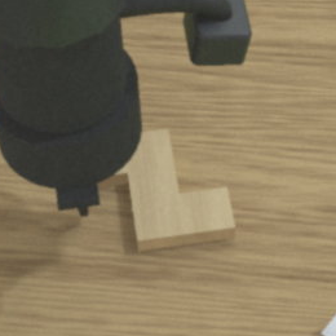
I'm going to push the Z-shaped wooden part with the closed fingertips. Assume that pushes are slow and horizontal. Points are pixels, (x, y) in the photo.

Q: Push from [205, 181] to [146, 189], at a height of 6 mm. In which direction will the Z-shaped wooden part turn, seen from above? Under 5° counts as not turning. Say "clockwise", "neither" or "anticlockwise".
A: neither
